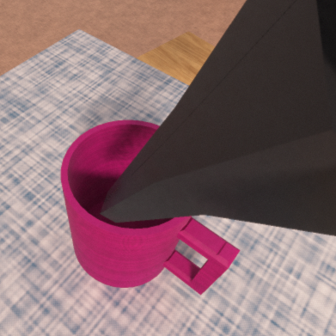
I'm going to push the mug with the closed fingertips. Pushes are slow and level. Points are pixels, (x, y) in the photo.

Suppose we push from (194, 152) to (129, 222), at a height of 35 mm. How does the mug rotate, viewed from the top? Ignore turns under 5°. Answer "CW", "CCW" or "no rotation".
no rotation
